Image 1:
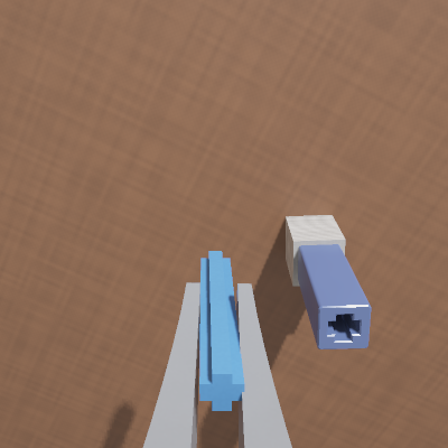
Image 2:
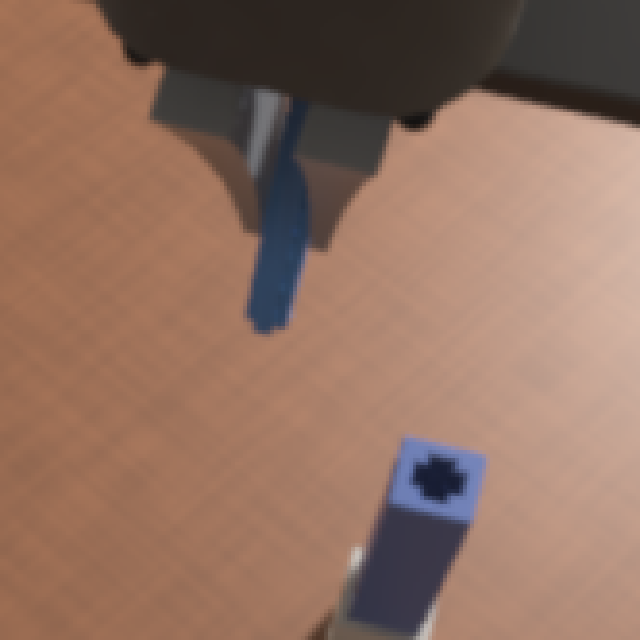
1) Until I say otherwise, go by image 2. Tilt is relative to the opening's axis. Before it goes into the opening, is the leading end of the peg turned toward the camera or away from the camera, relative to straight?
toward
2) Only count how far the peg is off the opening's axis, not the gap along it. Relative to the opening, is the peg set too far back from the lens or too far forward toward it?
Too far back from the lens, 23 mm.
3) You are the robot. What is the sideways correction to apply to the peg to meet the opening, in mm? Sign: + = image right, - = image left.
+37 mm
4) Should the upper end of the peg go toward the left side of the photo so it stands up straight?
Yes
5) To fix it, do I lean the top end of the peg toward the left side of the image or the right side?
Left side
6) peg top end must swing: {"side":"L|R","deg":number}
{"side":"L","deg":2}
